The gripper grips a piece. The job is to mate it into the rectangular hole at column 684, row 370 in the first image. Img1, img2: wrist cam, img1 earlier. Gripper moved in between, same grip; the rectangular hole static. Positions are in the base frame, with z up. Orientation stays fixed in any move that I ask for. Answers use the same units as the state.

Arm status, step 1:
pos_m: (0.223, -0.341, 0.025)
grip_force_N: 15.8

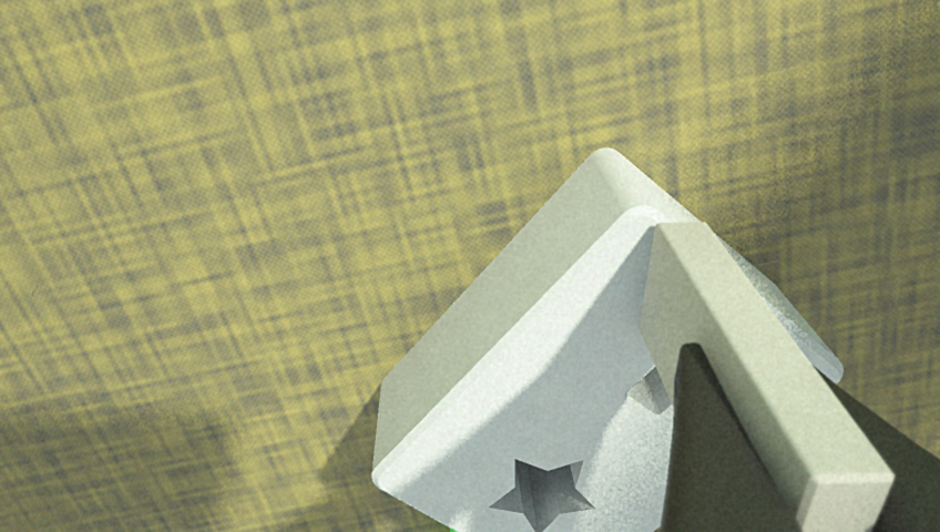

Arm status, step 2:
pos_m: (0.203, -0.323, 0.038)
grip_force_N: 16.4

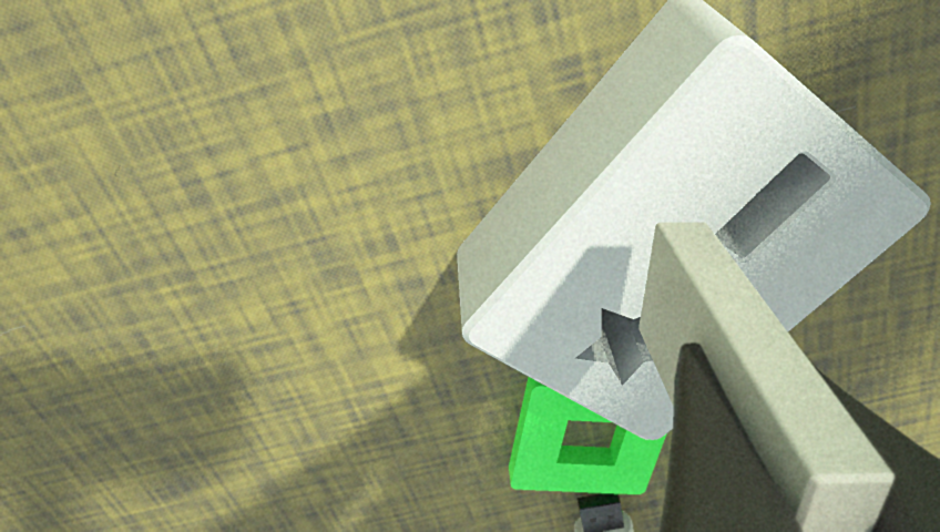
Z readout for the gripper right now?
0.038
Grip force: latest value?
16.4 N
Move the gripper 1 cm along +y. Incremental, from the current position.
(0.000, 0.010, 0.000)
